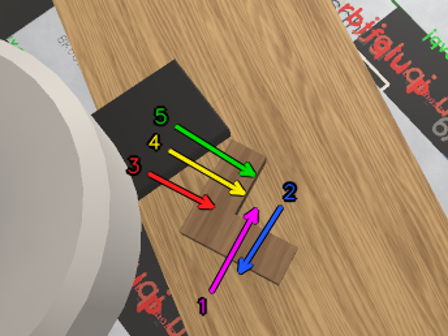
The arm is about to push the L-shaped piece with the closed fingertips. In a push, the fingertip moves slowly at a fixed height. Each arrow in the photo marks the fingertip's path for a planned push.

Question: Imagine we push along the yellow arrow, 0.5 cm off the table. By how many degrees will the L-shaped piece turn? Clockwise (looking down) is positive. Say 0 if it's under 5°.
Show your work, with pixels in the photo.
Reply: The push goes from (170, 151) to (242, 192).
In the photo, it goes mostly right.
The center of mass is at (236, 217).
The push's line passes above the center of mass.
Pushing right, above the center of mass, turns it clockwise.
Answer: 29
